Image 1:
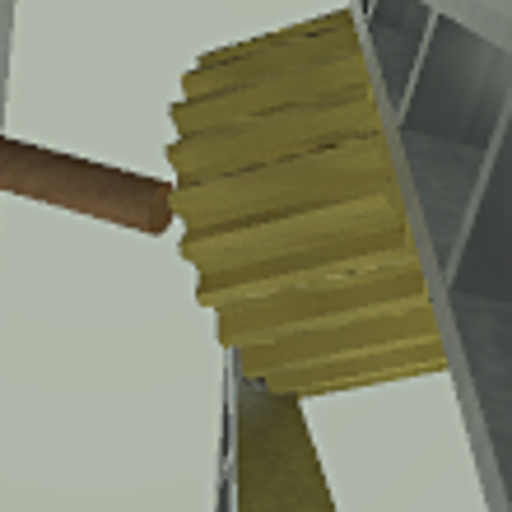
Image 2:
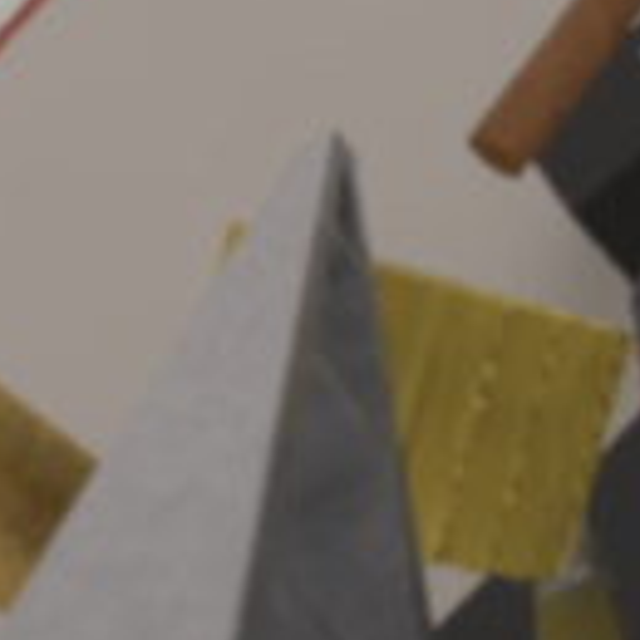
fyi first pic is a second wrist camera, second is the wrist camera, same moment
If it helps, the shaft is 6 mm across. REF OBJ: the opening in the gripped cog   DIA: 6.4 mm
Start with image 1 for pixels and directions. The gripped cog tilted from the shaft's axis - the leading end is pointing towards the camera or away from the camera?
away

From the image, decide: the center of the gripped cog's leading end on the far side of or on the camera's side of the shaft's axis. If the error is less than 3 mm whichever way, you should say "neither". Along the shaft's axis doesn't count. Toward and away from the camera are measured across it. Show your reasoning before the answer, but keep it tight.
Image 1: leading end at (263, 221), shaft at (162, 209)
Image 2: leading end at (431, 277), shaft at (494, 156)
Let g be the gap along the axis, d the offset away from image 1's camera, and s the offset downward in image 1
s ≈ -1.6 mm
In image 1 it looks 10.3 mm out along the axis: 0.88 g + 0.48 d = 10.3
In image 2 it looks 2.1 mm across the axis (right is positive): -0.72 d - 0.69 s = 2.1
Solving: g = 12.5 mm, d = -1.4 mm
Answer: neither

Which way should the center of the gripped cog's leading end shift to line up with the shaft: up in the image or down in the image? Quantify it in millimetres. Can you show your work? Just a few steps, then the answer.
Leading end at (263, 221), shaft at (162, 209)
Gap along the axis ≈ 12.5 mm
Pushed straight on, it lands at (161, 192)
Its miss has a component of 15.2 px up in the image
Scale that way ≈ 9.31 px/mm
Offset = 15.2 / 9.31 = 1.6 mm
Answer: down, 1.6 mm

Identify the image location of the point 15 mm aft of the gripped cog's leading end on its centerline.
(394, 187)

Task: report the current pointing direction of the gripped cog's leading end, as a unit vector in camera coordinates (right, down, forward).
[-0.82, 0.25, 0.52]

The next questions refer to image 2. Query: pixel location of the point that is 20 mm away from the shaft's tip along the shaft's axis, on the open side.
(362, 328)

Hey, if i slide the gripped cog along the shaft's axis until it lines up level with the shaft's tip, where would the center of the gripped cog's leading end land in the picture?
(512, 171)

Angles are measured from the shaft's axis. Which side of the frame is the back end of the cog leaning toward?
Right
